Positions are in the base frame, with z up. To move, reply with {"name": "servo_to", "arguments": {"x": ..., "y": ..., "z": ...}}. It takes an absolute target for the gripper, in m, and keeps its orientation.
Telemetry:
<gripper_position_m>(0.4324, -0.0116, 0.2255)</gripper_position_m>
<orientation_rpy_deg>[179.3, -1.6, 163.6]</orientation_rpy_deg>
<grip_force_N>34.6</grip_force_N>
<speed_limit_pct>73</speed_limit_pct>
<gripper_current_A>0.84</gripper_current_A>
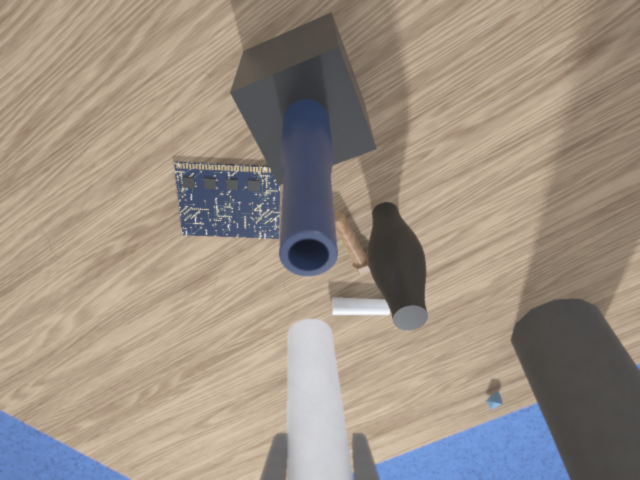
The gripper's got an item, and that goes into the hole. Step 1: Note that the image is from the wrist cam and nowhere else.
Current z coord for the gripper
0.2255 m
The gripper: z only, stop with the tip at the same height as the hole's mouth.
{"name": "servo_to", "arguments": {"x": 0.4324, "y": -0.0116, "z": 0.1929}}
